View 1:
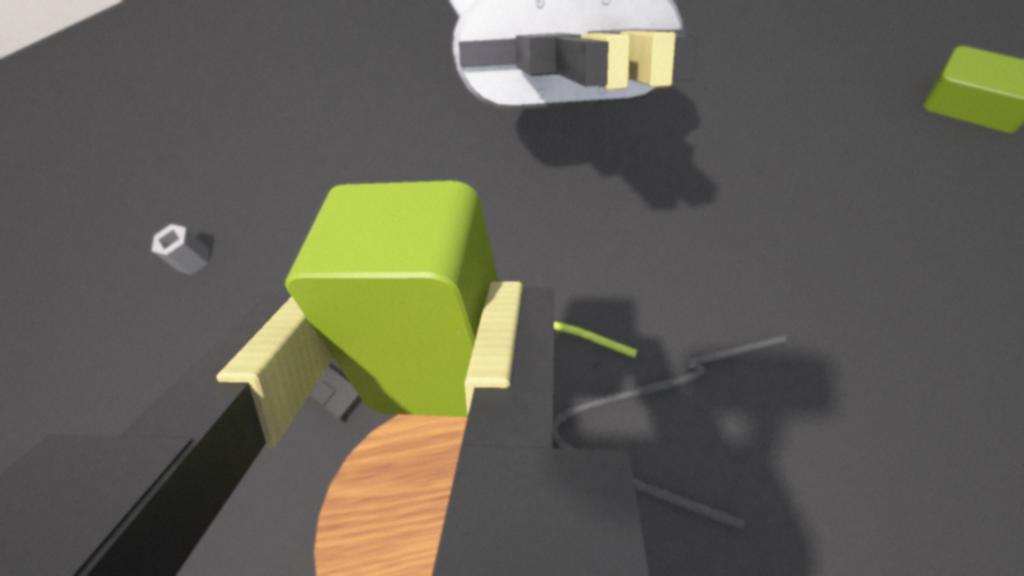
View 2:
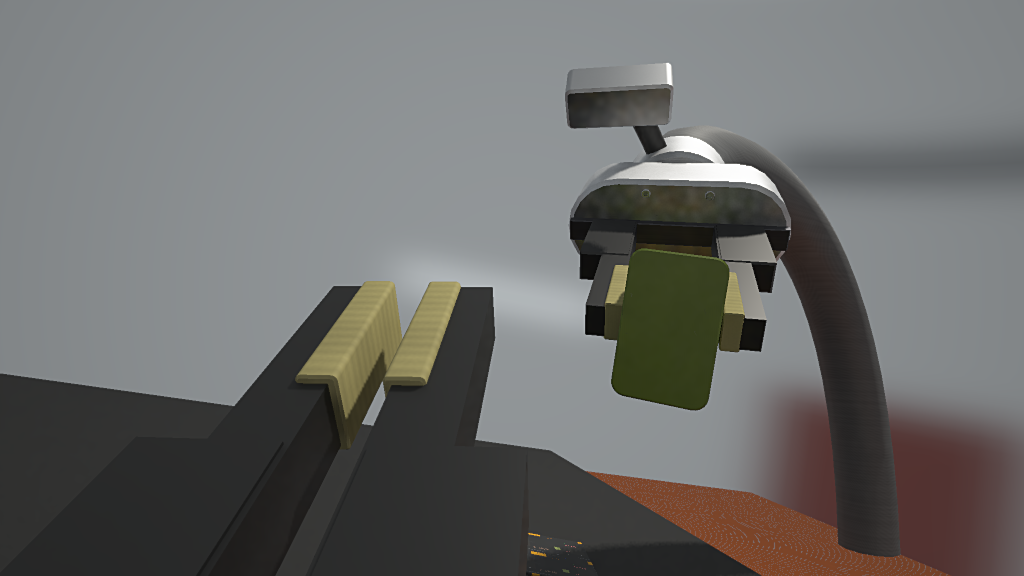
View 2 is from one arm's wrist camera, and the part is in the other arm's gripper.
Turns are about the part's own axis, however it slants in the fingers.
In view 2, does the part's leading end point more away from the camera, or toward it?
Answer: Toward
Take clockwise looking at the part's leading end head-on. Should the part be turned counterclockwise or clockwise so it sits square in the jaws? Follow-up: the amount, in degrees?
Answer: Counterclockwise, 4.3°
